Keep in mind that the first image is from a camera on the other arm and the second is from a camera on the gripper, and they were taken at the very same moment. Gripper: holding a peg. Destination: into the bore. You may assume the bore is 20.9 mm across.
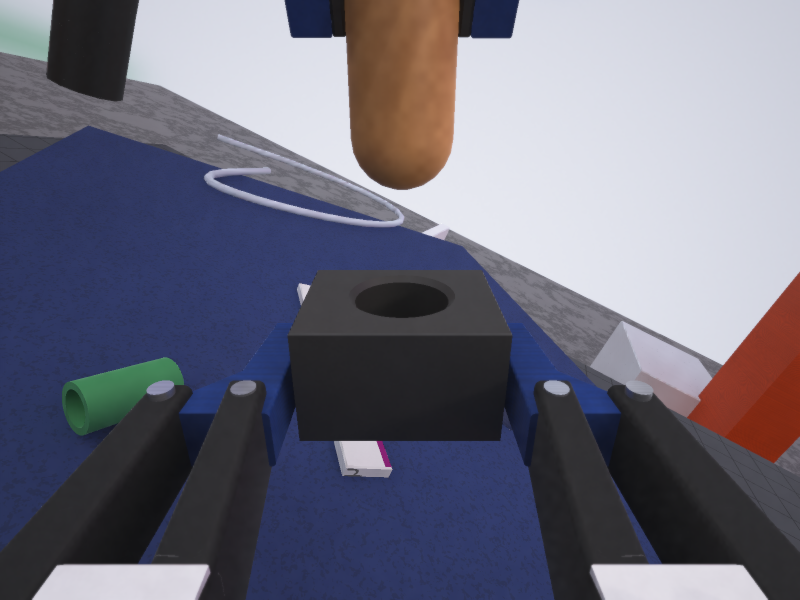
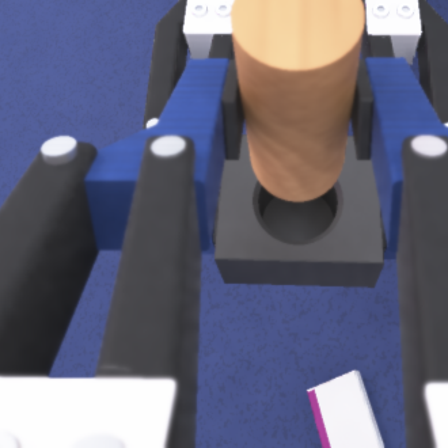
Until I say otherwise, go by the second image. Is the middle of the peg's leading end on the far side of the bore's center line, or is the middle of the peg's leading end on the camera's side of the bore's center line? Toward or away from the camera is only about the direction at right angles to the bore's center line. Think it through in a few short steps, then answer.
The second image: leading end at (297,171), bore at (297,199)
The first image: leading end at (402,188), bore at (401,294)
Let g be the gap along the axis, d the offset away from the second image's camera, and s the offset to the right in the second image
s ≈ -0.1 mm
In the second image it looks 6.0 mm out along the axis: 0.34 g + 0.94 d = 6.0
In the first image it looks 21.9 mm out along the axis: 0.92 g - 0.4 d - 0.01 s = 21.9
Solving: g = 23.0 mm, d = -1.9 mm
Answer: camera's side
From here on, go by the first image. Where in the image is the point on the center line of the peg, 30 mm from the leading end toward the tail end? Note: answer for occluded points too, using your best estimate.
(401,17)
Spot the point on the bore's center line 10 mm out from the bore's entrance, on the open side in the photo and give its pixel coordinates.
(401,251)
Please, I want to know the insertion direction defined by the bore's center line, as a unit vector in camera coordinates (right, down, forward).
[0.00, 0.91, 0.41]
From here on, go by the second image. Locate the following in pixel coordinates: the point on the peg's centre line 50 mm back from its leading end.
(297,47)
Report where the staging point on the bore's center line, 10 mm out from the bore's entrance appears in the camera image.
(297,184)
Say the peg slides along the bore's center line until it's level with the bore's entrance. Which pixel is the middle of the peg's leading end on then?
(297,206)
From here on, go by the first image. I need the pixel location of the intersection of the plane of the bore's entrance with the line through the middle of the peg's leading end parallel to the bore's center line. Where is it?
(401,290)
